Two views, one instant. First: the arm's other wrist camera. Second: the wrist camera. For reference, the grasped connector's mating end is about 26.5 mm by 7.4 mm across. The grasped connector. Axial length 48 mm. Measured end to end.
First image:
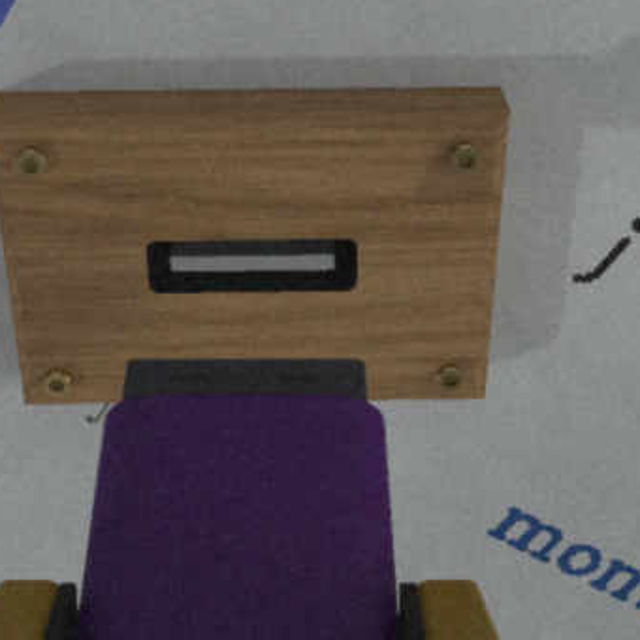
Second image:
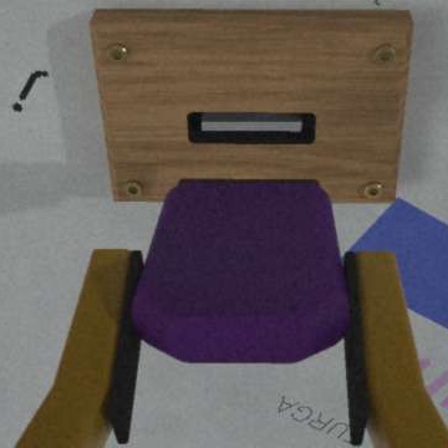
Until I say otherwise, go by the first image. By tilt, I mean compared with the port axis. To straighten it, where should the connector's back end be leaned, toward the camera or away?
It should be leaned toward the camera.
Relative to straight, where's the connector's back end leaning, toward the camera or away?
It's leaning away from the camera.
